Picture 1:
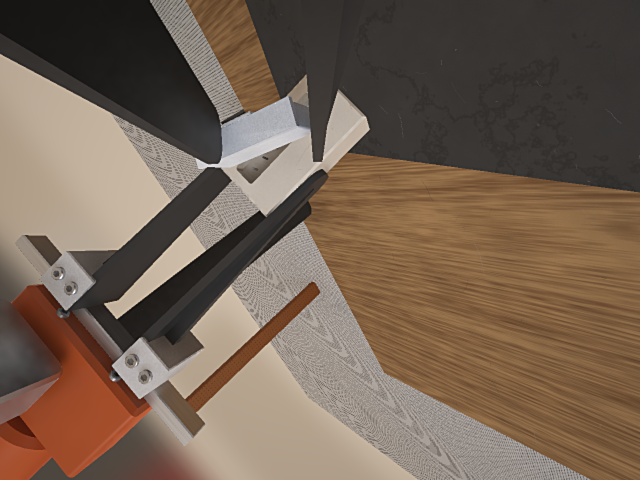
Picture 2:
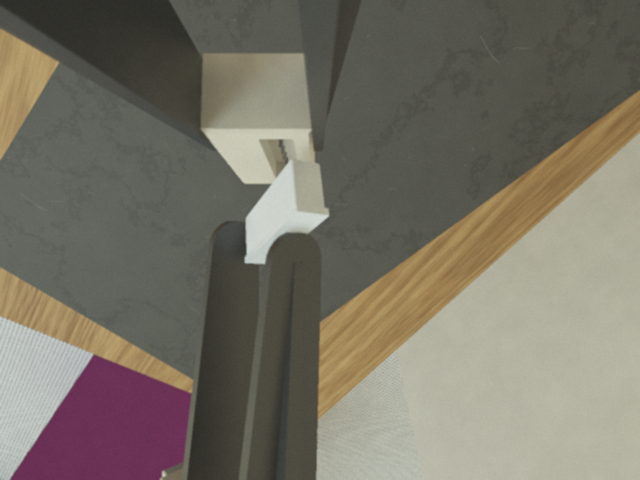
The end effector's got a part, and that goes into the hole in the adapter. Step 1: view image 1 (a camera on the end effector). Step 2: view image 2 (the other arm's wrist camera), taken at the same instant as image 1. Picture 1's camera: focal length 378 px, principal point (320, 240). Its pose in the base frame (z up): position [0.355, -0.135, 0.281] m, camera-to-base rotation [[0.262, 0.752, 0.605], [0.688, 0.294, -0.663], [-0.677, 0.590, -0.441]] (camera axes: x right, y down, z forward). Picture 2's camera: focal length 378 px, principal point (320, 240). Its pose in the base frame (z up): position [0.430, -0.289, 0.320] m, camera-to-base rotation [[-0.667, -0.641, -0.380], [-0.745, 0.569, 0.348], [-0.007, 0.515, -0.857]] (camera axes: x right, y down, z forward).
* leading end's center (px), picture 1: (267, 139)
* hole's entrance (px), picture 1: (278, 139)
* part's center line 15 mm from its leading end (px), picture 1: (241, 135)
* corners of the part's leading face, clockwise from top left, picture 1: (223, 146), (310, 106), (317, 131), (229, 168)
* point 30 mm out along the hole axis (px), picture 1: (248, 119)
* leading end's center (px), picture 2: (278, 194)
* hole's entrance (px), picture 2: (282, 161)
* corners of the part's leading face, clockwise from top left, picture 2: (291, 157), (320, 163), (268, 220), (245, 218)
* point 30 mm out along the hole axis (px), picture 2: (282, 258)
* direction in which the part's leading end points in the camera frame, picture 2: [-0.10, -0.93, 0.35]
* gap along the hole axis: 10.7 mm
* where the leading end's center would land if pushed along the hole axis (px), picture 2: (278, 160)
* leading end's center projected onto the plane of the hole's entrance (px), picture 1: (276, 145)
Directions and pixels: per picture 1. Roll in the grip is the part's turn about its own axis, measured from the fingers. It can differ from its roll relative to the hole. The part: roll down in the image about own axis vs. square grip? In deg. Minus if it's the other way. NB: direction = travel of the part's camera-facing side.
-16
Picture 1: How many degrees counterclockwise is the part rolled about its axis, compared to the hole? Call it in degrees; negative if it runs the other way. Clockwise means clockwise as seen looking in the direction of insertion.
-29
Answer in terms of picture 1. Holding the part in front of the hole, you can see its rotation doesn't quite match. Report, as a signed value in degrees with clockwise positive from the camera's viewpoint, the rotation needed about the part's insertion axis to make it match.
-29 degrees
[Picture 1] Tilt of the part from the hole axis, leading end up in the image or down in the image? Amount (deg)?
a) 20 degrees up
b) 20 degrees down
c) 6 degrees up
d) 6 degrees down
c
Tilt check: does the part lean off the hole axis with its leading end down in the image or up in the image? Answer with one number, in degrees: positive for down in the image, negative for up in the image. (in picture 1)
-6
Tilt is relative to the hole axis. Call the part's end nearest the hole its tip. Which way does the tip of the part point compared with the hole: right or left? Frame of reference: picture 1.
Right
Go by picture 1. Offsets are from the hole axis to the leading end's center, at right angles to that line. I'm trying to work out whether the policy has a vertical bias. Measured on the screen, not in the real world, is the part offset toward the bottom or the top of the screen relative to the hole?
Bottom
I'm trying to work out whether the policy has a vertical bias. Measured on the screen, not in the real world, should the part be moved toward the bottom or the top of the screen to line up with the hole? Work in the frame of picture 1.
Top
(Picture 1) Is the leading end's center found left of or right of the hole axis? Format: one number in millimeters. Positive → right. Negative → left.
-0.6
